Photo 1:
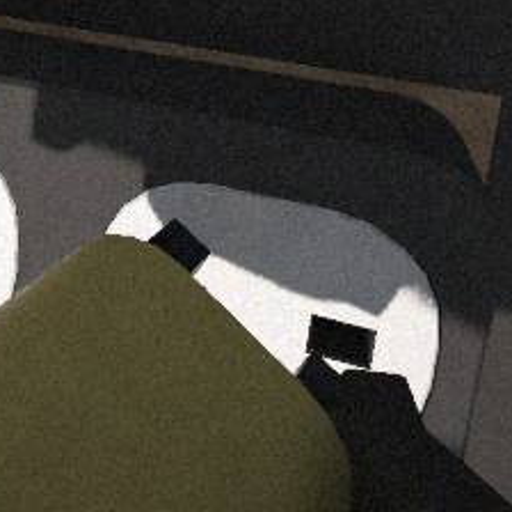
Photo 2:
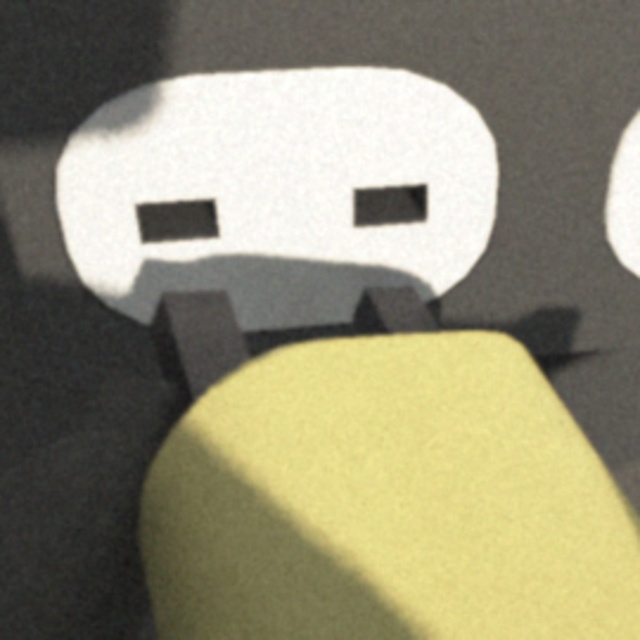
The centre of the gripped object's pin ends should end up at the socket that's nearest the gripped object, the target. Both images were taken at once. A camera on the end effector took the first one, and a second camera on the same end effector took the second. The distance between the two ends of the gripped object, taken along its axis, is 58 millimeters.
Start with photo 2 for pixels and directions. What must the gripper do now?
Swing the gripped object's back end 19 degrees left and 3 degrees away from the camera, pivoting on its tip. Turn it 24 degrees counterclockwise, as seen from its back end. Move the gripped object 1 mm left and 6 mm towards the camera. Then push it straight in.
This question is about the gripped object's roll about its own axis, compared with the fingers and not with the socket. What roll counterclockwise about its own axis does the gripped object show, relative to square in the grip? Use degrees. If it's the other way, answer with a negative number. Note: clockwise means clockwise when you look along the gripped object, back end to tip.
-23
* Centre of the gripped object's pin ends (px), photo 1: (254, 306)
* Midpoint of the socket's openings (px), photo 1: (255, 319)
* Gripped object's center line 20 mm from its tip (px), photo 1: (174, 404)
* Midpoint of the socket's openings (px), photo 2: (286, 213)
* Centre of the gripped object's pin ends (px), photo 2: (290, 300)
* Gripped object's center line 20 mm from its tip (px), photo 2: (365, 470)
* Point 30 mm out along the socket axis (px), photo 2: (276, 500)
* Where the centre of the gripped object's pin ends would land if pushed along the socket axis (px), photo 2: (291, 254)
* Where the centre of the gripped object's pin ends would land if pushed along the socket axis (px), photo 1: (258, 278)
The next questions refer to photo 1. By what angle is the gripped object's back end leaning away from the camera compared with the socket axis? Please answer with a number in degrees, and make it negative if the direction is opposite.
1
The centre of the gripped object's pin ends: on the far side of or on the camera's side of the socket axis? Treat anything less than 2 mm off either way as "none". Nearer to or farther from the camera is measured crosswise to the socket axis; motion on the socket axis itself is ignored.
Camera's side
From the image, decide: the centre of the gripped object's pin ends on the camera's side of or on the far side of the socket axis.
Camera's side
